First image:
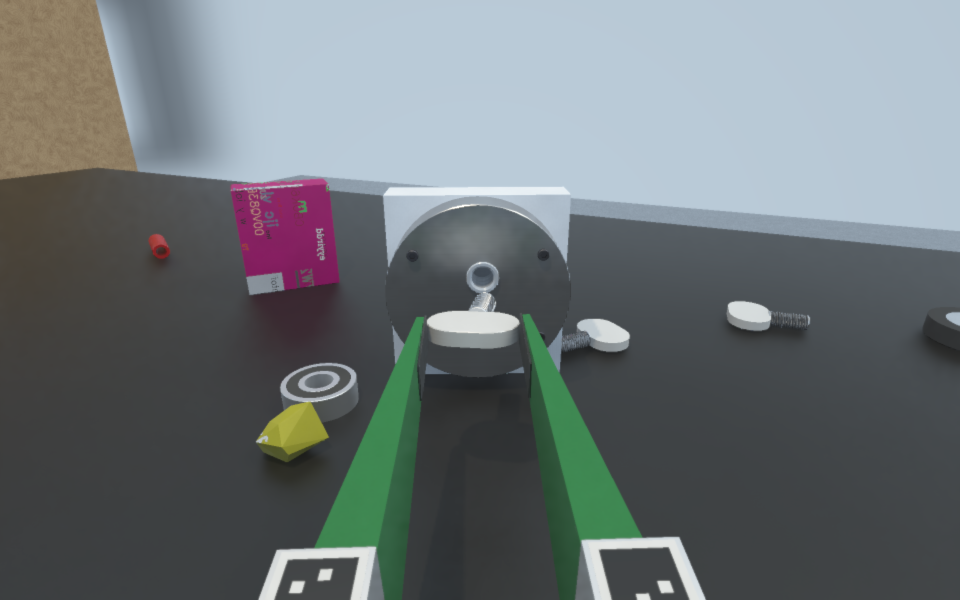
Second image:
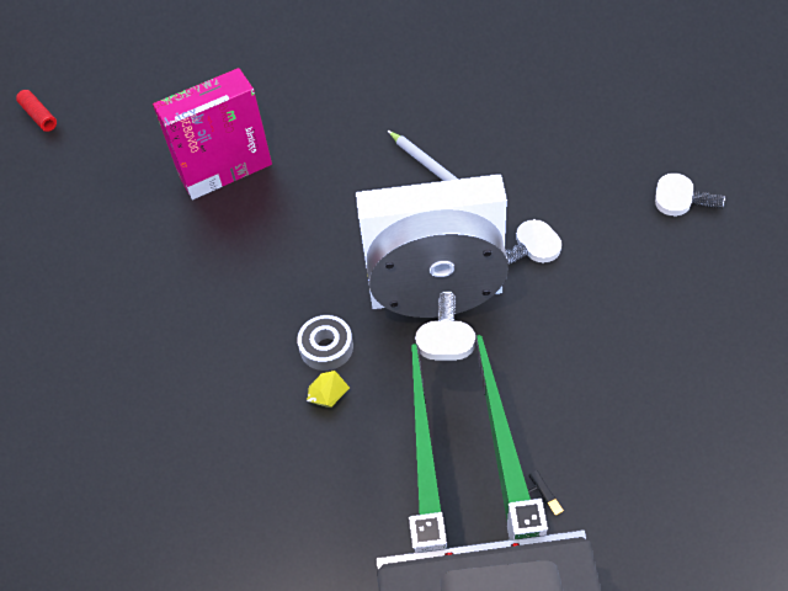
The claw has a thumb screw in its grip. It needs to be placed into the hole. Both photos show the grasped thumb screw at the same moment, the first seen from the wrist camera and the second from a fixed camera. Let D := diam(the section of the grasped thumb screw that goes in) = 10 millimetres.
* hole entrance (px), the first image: (482, 278)
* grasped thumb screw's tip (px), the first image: (485, 302)
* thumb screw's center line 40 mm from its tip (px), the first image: (470, 333)
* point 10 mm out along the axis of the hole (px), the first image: (483, 285)
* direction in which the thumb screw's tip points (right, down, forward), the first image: [0.14, -0.28, 0.95]
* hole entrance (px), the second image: (442, 270)
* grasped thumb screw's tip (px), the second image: (447, 296)
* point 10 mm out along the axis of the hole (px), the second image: (444, 282)
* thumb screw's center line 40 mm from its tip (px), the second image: (445, 347)
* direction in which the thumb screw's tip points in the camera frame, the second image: [0.07, -0.76, 0.65]
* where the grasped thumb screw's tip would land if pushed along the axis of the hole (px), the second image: (443, 275)
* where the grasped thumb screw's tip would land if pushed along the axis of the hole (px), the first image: (484, 289)
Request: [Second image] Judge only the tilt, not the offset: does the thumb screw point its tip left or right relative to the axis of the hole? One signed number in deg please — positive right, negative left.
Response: 9
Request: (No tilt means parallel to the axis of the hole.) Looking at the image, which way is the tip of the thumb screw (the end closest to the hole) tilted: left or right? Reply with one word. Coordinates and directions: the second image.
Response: right
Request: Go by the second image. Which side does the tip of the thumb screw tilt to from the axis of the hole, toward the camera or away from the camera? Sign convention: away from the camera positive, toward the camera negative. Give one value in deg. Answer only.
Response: 7
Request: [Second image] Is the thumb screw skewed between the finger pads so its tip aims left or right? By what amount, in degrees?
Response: right, 9°
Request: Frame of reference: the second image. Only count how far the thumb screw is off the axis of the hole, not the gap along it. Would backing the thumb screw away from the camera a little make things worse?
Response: Yes
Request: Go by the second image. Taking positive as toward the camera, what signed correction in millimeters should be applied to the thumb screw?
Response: +5.6 mm
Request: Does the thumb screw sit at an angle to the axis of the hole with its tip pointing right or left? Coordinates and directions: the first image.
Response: right
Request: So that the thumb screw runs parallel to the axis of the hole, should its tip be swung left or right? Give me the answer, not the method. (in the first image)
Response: left
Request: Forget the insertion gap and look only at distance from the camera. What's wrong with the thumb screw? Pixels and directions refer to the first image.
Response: Too far from the camera.
